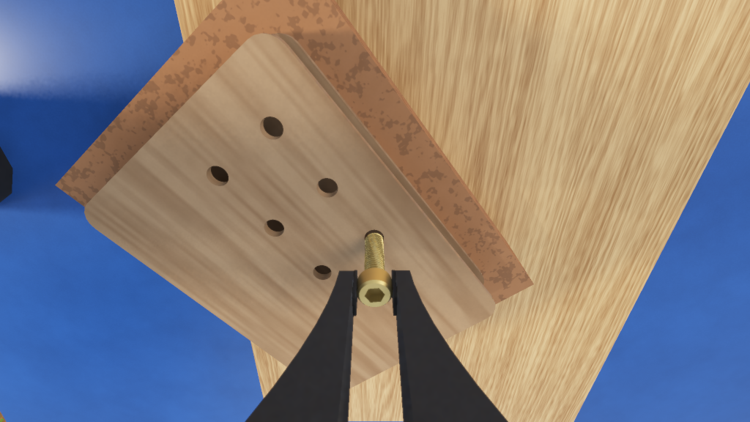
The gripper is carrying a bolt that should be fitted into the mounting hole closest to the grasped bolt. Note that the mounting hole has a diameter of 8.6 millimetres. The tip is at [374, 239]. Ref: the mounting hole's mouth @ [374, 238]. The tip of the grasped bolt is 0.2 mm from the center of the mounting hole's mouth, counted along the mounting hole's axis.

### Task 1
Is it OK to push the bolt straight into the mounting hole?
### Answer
Not yet. Shift the bolt 0.8 mm closer to the camera. Then guide it straight in.
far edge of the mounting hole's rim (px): [374, 246]
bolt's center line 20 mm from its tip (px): [374, 268]
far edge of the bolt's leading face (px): [374, 247]
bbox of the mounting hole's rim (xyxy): [364, 229, 383, 246]
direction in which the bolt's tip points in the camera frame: [-0.01, -0.47, 0.88]
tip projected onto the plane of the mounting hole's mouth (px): [374, 239]
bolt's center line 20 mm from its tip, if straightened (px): [374, 268]
